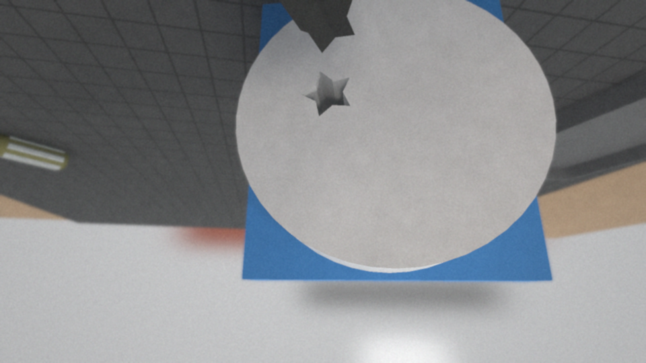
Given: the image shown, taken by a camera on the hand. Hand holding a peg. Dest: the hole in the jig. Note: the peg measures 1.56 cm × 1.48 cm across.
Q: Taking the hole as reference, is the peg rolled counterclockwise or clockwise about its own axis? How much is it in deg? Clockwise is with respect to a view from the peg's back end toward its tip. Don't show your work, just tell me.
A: 1 deg counterclockwise

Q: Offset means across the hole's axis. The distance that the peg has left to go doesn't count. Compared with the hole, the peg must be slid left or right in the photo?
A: Left

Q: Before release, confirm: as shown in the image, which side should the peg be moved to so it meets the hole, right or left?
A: Left

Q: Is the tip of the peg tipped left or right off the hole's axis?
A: right

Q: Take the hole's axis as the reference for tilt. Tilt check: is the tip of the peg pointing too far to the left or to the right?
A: right

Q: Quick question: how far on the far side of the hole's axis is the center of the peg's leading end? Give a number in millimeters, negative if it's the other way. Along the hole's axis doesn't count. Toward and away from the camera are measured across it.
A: -3.3

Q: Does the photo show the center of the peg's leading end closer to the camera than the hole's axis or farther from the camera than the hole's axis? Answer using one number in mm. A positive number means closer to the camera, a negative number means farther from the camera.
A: 3.3

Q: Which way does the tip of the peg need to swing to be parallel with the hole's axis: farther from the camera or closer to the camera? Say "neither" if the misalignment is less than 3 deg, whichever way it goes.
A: closer

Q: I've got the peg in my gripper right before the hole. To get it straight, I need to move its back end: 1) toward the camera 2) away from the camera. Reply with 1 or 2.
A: 2
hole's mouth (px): (327, 92)
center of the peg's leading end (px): (329, 23)
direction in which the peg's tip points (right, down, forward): [0.31, 0.10, 0.95]
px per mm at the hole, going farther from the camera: 2.3
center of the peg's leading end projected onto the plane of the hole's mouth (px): (338, 98)
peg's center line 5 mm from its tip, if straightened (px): (327, 8)
